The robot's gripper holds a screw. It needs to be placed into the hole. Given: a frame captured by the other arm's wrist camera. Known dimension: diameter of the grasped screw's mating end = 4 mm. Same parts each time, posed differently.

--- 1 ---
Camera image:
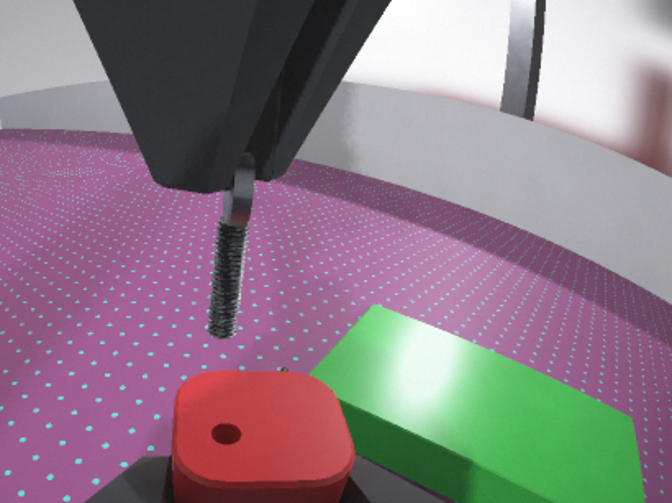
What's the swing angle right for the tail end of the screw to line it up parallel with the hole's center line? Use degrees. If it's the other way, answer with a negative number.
-3
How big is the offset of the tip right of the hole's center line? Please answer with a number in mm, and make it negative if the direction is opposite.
-1.5
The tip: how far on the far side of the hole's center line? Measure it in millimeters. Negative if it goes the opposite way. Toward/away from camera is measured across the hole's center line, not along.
5.0
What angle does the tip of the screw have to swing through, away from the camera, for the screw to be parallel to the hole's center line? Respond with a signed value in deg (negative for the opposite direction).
4
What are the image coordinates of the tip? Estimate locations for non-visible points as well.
(221, 332)
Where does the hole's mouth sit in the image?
(226, 433)
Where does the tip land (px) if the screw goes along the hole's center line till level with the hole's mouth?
(217, 410)
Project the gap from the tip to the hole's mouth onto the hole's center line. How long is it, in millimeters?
14.1 mm

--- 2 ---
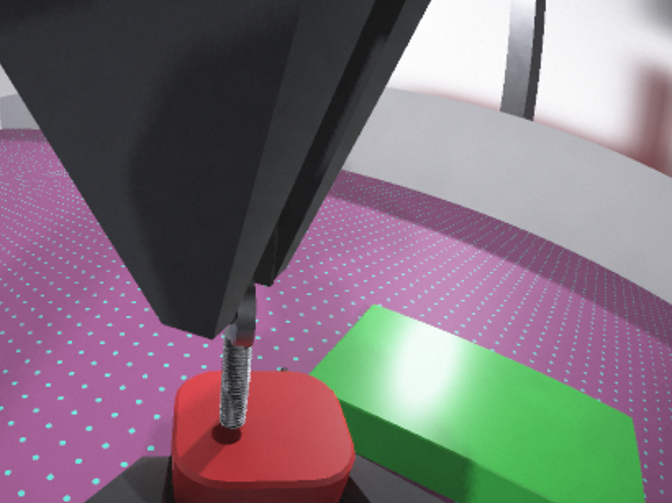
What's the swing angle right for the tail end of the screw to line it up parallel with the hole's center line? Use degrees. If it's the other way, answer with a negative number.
0
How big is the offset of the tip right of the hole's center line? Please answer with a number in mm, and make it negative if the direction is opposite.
0.7
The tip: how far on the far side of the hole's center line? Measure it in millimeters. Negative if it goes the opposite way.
2.7
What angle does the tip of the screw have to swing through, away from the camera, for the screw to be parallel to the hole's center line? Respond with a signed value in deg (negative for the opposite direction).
0
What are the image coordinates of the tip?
(232, 420)
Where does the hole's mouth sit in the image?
(226, 433)
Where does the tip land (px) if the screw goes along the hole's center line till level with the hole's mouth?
(232, 421)
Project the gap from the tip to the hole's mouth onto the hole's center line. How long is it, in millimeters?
0.2 mm

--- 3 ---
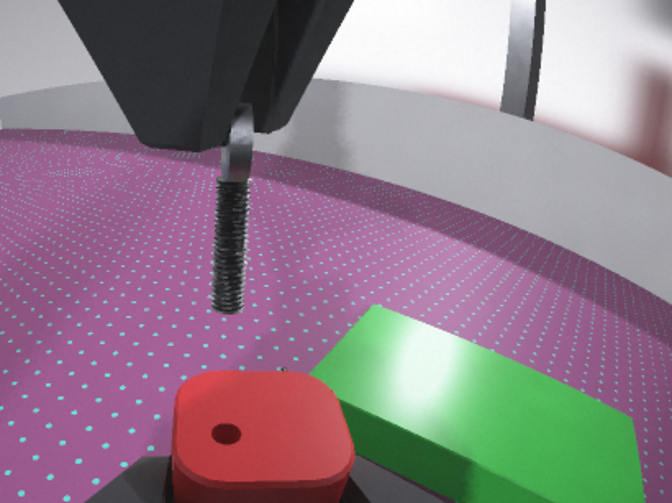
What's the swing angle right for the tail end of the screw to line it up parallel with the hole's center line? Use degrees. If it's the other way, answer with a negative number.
0
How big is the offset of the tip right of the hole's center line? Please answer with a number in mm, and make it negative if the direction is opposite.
-0.8
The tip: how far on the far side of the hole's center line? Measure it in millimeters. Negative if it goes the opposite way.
0.9
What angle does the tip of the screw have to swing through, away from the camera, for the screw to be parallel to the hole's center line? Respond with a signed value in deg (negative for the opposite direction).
5
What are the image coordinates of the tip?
(227, 308)
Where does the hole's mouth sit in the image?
(226, 433)
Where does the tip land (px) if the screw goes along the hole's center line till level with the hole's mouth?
(220, 428)
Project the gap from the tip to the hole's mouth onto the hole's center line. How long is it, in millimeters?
20.1 mm

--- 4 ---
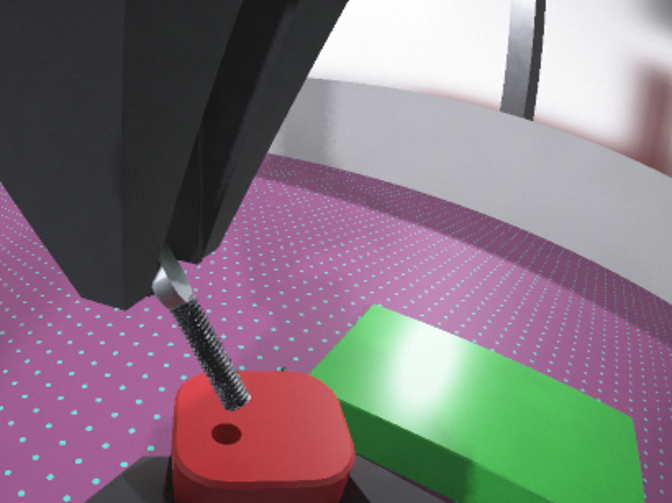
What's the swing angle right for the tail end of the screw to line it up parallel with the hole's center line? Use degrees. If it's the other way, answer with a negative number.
31
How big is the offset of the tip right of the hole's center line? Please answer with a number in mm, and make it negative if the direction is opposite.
1.3
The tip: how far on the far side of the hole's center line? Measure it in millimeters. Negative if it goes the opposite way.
-0.7
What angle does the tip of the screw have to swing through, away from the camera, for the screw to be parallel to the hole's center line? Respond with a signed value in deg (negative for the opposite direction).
16
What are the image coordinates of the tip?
(238, 403)
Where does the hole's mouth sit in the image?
(226, 433)
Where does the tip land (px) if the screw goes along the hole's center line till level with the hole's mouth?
(235, 438)
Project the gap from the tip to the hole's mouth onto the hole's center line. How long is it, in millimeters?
6.6 mm

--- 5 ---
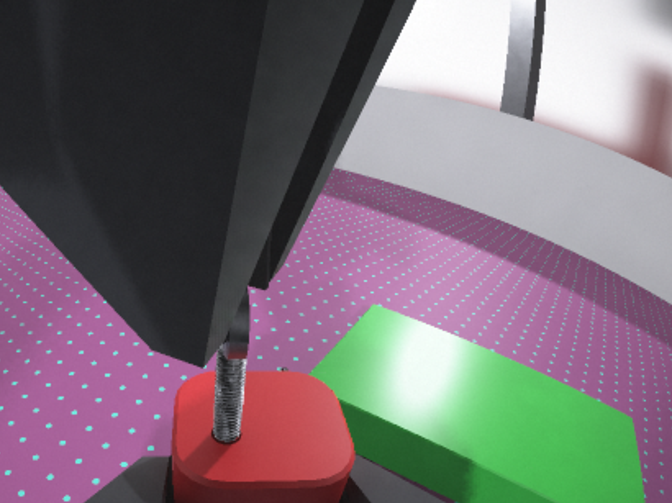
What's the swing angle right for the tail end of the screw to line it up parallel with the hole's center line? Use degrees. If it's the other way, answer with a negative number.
0
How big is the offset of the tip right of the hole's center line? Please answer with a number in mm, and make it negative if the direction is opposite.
0.0
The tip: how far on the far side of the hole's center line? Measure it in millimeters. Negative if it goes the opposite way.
0.0
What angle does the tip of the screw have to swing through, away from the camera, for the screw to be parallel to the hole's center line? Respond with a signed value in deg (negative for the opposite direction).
0
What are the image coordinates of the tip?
(226, 432)
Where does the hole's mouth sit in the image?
(226, 433)
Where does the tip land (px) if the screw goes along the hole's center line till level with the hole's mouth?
(226, 433)
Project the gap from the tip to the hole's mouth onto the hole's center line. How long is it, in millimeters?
0.2 mm

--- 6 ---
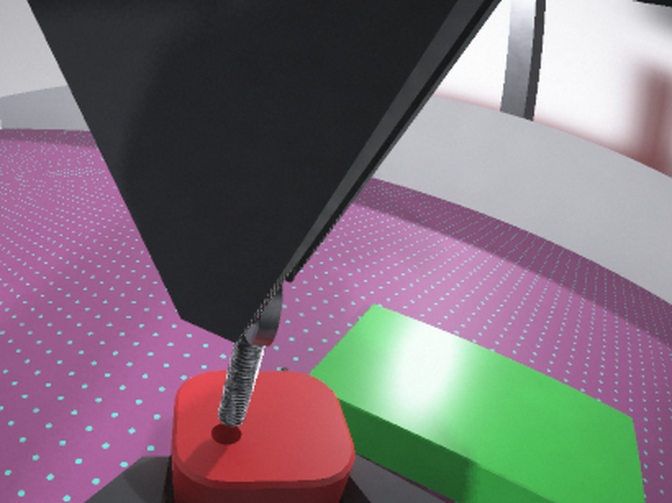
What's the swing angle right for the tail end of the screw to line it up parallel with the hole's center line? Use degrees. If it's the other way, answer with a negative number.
-7
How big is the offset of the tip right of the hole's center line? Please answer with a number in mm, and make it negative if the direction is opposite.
0.5
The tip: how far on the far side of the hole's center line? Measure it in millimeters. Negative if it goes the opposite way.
0.9
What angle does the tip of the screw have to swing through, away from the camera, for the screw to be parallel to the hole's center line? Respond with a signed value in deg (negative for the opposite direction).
-2
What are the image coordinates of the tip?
(230, 417)
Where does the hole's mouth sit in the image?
(226, 433)
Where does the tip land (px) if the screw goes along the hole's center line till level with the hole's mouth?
(229, 429)
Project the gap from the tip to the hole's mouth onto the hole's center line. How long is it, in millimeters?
2.4 mm

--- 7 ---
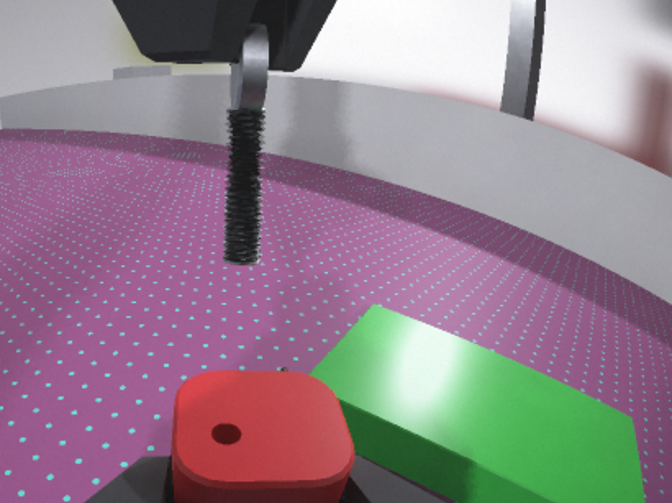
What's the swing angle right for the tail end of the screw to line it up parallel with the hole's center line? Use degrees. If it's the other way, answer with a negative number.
1
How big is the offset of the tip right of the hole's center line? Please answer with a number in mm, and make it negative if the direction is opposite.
0.5
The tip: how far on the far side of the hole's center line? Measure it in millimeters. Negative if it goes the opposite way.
-3.3
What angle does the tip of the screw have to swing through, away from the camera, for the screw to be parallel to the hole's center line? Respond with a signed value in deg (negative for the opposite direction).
9
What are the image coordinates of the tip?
(241, 261)
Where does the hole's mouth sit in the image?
(226, 433)
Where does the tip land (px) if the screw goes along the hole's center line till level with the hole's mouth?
(228, 450)
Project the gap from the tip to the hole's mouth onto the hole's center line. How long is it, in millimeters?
28.1 mm
